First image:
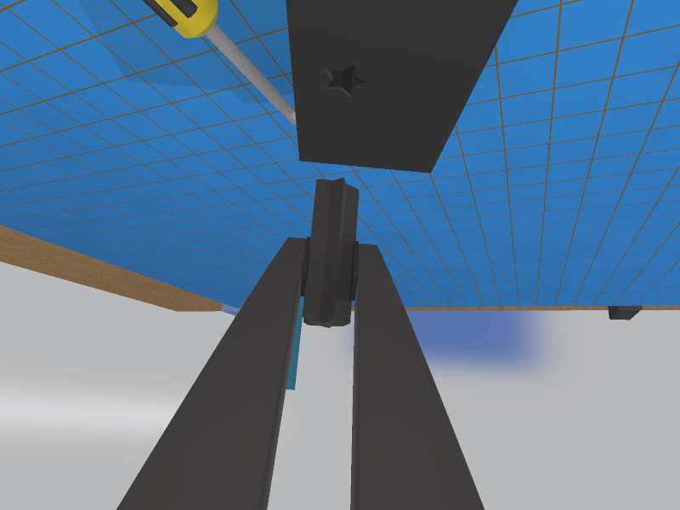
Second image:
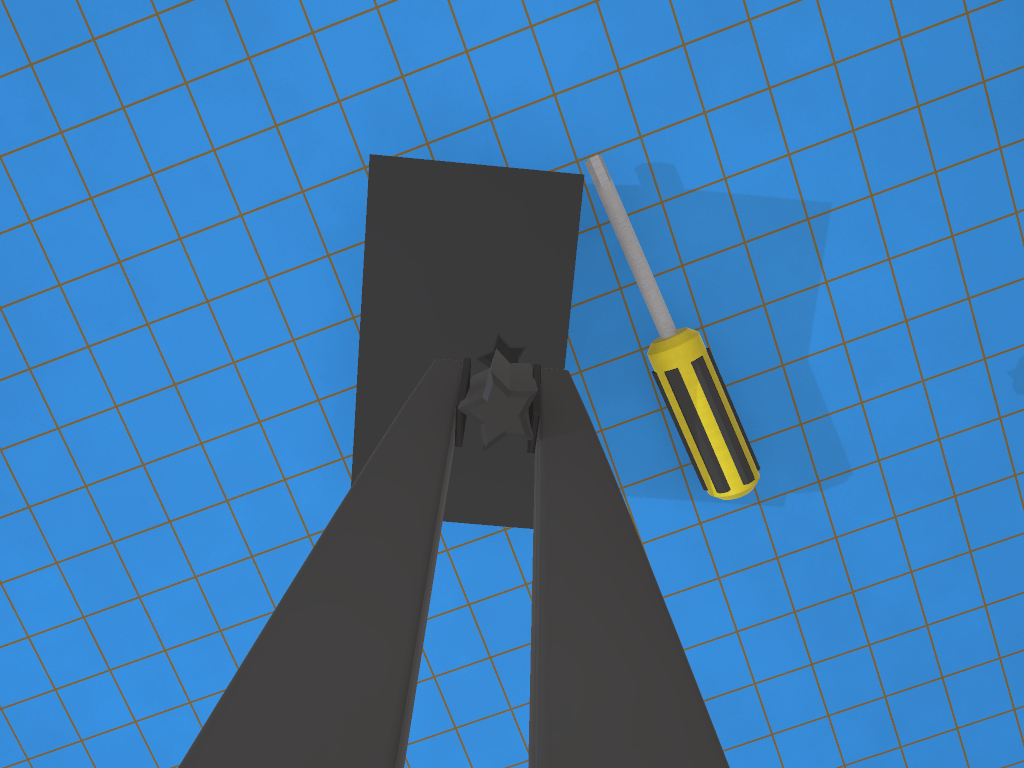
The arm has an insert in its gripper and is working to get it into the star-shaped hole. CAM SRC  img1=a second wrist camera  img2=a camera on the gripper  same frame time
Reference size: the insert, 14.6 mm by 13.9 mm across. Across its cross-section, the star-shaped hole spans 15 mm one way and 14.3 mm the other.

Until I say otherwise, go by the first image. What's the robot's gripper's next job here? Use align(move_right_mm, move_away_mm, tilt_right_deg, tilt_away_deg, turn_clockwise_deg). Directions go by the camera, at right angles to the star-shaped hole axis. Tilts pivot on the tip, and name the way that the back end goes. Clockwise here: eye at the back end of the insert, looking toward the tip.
align(-0.1, 0.1, 0, 0, 0)
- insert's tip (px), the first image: (335, 185)
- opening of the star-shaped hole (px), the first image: (345, 80)
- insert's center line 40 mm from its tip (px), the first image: (325, 306)
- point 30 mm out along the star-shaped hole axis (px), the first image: (338, 154)
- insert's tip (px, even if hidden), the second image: (503, 378)
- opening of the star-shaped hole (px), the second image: (504, 361)
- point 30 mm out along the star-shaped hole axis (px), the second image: (503, 372)
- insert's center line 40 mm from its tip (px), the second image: (501, 408)
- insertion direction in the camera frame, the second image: [-0.01, -0.14, 0.99]
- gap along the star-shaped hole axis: 41.3 mm
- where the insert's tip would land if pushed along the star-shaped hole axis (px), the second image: (504, 361)
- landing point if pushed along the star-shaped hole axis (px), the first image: (345, 80)
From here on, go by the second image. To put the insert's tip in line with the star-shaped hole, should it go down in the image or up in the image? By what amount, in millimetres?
up, 0.1 mm
